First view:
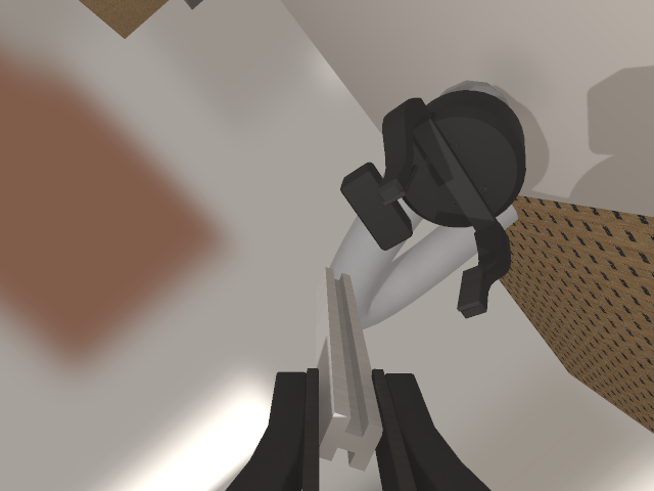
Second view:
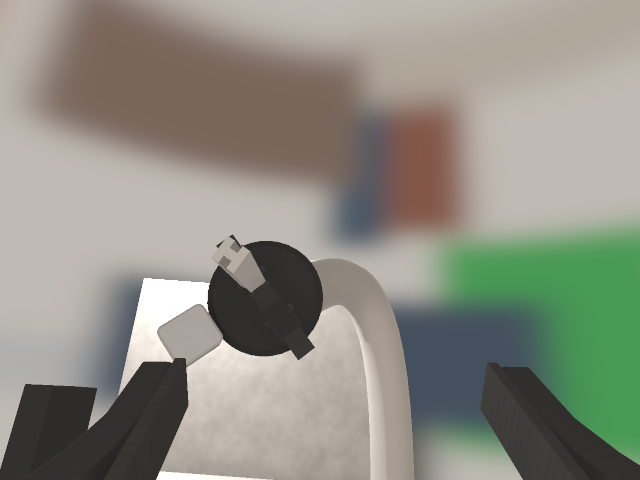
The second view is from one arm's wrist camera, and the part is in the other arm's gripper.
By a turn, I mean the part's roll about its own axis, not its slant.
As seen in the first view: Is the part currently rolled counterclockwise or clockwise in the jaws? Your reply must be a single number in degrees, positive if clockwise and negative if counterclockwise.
19.1
